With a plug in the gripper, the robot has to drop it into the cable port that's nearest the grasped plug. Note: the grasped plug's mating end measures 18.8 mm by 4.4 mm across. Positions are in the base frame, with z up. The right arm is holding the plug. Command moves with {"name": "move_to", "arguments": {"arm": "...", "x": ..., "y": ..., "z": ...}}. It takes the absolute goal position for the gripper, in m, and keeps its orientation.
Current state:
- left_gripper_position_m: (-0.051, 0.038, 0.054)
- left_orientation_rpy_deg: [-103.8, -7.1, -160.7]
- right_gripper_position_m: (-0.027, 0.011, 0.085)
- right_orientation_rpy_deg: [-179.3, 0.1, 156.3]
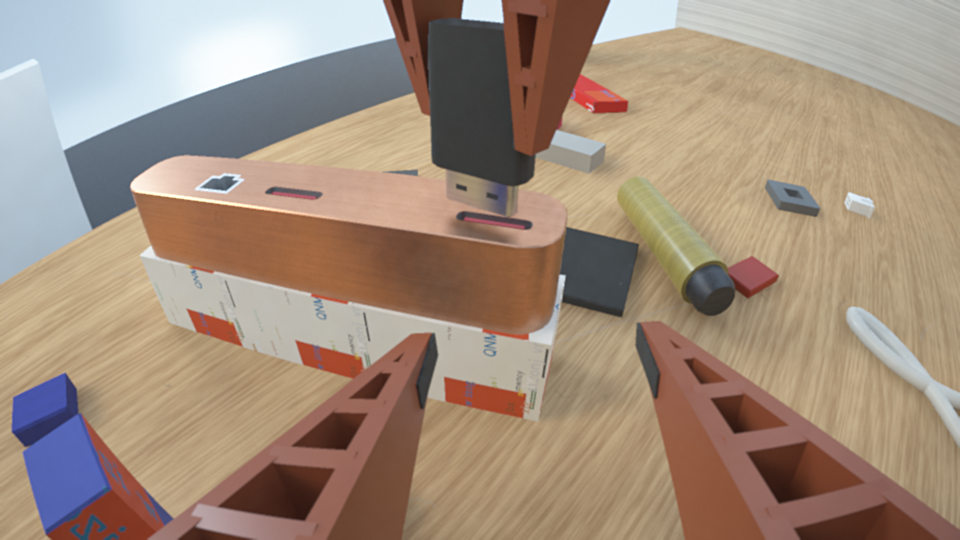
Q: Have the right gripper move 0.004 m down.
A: {"name": "move_to", "arguments": {"arm": "right", "x": -0.027, "y": 0.011, "z": 0.081}}
